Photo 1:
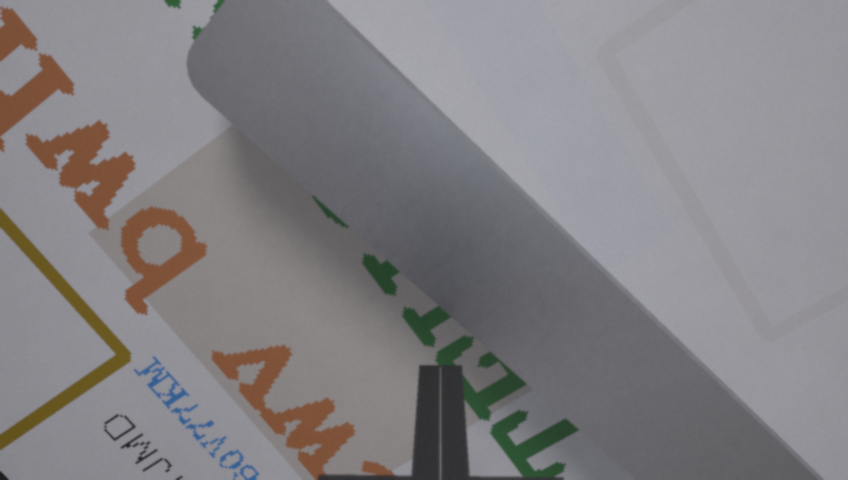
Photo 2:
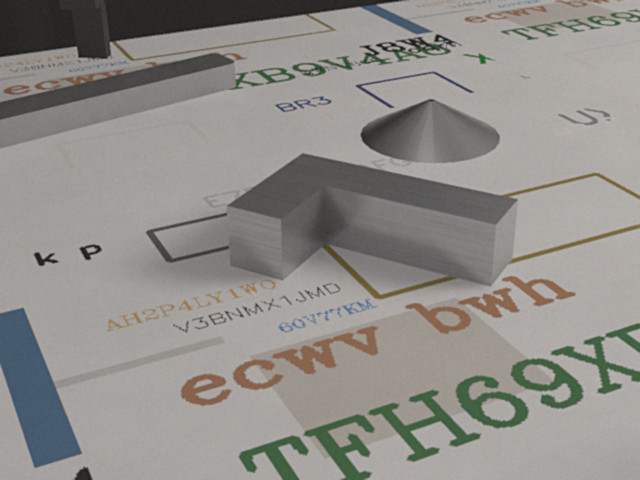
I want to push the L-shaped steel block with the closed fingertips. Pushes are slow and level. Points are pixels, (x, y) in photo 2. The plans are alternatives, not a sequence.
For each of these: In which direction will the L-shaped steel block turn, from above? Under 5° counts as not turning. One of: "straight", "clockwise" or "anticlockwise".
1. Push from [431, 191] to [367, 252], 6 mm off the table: clockwise
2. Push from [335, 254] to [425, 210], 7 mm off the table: anticlockwise
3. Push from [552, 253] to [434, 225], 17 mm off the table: straight
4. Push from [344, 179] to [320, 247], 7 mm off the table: anticlockwise
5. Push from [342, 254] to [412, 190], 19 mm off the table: anticlockwise
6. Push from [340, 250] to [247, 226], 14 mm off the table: clockwise
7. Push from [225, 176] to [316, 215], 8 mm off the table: straight
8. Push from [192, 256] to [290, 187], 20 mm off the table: clockwise
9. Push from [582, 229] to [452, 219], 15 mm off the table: straight
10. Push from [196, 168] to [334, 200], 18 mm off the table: straight
